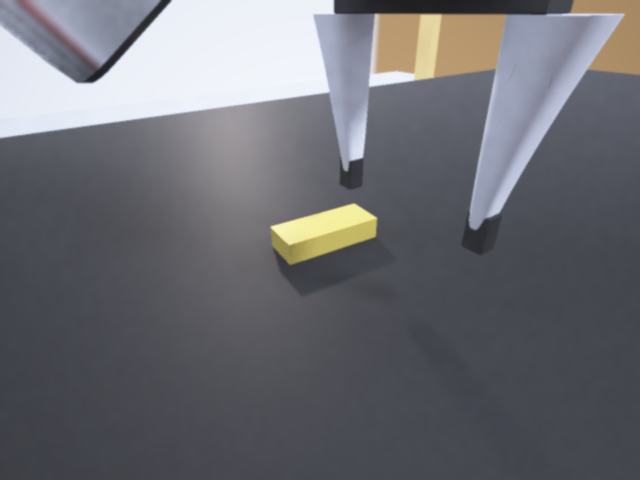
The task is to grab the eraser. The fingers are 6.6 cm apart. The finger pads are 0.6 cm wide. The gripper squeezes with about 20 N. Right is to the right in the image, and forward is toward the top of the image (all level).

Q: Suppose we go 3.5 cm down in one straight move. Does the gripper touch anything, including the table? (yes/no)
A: yes
